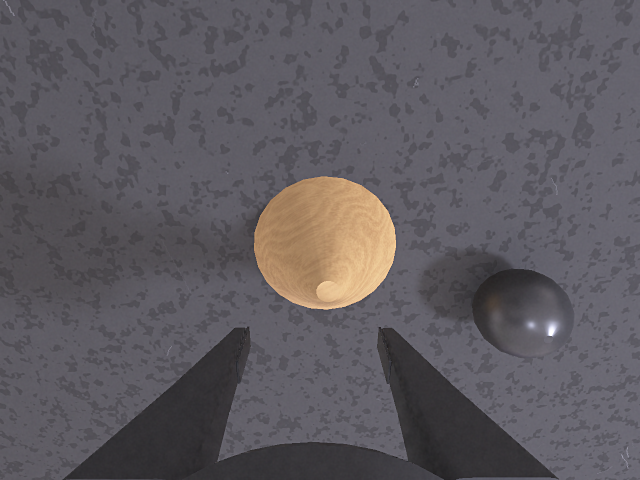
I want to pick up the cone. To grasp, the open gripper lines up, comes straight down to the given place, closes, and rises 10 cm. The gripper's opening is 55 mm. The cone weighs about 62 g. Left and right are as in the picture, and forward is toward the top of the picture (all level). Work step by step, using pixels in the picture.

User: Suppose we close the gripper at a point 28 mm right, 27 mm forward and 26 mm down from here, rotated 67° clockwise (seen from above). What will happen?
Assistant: Open fingertips: [353, 202] and [391, 301]
Their height above the table: 33 mm
Way in: clear.
Between the pads: nothing. They close 1 mm to the side of it.
Answer: The fingers miss it, and close on air.
